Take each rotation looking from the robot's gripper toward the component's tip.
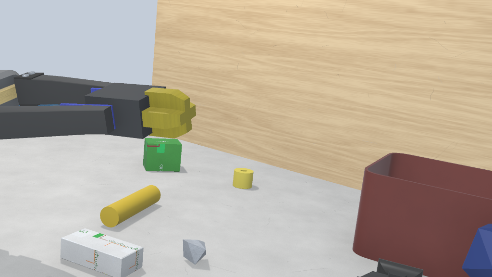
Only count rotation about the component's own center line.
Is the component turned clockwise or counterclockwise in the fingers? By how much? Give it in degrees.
0°
